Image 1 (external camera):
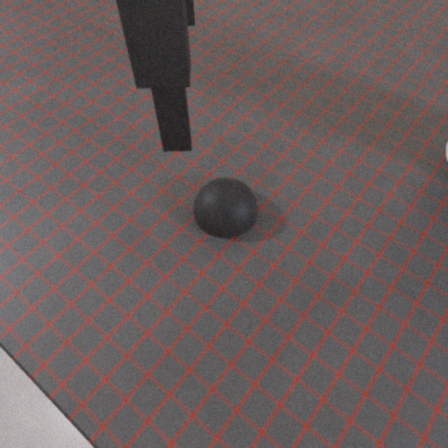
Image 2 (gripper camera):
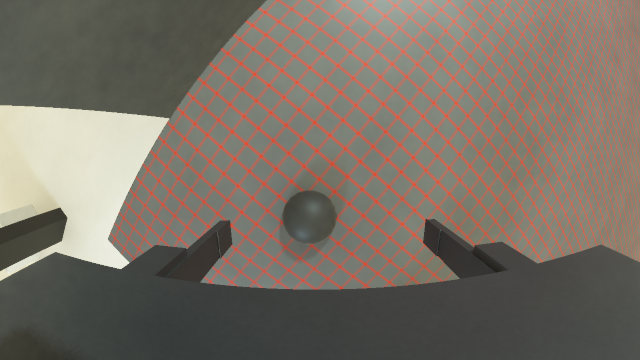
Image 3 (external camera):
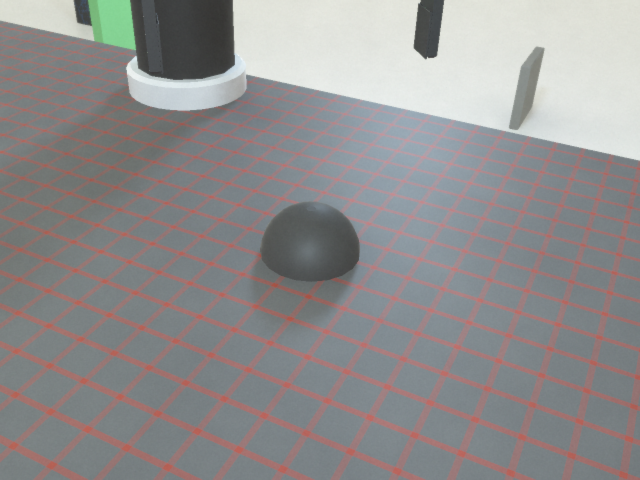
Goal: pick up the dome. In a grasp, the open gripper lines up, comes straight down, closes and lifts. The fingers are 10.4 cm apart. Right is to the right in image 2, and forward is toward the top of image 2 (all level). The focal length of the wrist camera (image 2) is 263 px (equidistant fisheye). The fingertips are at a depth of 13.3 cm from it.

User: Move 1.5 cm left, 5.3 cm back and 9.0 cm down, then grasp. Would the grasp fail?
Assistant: Yes.
